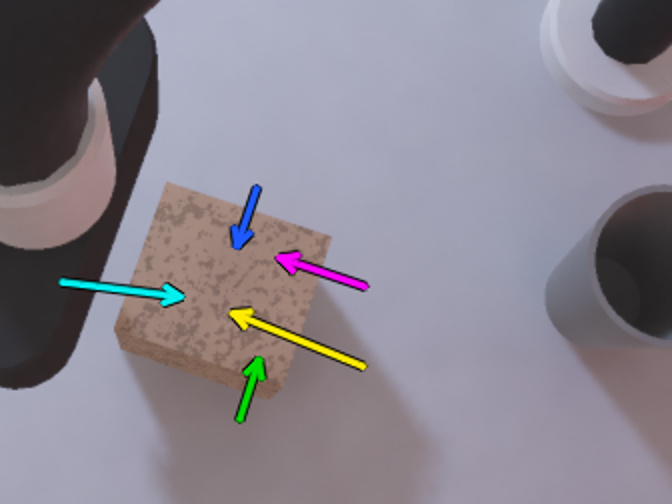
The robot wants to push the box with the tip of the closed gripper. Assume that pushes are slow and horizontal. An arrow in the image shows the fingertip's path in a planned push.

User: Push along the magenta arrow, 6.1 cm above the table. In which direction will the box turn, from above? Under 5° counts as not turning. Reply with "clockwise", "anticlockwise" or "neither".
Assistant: anticlockwise
